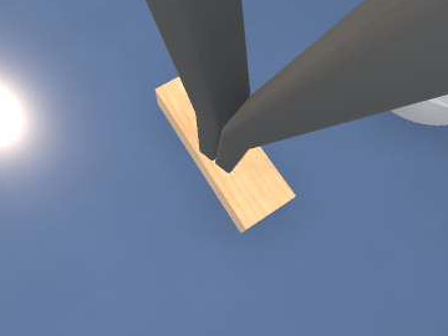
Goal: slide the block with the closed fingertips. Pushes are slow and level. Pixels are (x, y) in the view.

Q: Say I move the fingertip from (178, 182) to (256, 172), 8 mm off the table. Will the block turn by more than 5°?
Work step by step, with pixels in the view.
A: In the view, it goes mostly right.
The center of mass is at (219, 145).
The push's line passes below the center of mass.
Pushing right, below the center of mass, turns it counterclockwise.
Answer: Yes.
